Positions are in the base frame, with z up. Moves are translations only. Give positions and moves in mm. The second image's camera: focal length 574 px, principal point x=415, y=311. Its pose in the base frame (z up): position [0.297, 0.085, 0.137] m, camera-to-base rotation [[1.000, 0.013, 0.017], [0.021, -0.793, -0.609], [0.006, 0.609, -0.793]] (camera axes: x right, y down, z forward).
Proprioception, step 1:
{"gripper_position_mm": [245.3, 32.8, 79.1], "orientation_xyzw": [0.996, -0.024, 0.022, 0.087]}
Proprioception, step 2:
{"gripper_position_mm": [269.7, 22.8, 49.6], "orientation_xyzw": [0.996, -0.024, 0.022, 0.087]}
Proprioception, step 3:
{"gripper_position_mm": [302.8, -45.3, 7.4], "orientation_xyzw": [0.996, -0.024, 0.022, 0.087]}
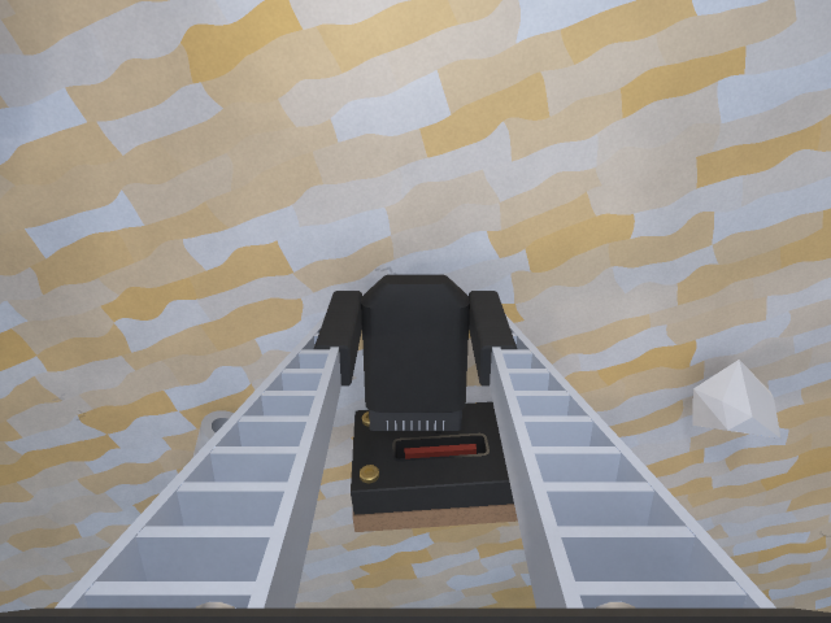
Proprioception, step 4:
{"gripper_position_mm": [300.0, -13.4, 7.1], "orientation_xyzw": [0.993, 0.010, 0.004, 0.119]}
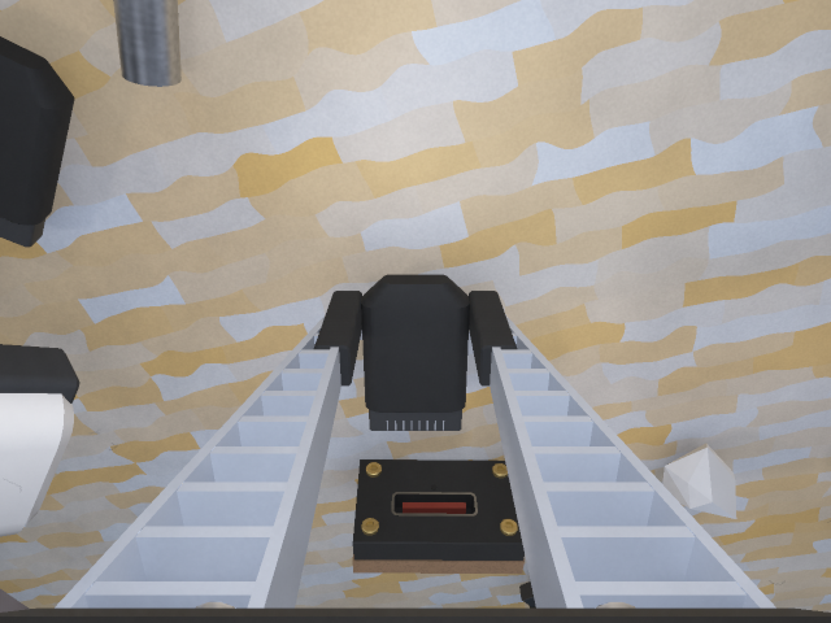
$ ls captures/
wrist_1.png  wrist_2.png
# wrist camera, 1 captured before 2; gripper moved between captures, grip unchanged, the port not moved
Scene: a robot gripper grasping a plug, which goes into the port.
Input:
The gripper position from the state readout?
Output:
[300.0, -13.4, 7.1]
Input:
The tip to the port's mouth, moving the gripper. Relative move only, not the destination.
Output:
[7.4, -40.6, 0.6]
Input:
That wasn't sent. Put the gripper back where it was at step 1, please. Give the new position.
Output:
[245.3, 32.8, 79.1]
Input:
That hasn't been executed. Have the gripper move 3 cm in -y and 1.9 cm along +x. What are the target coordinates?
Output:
[319.0, -43.4, 7.1]
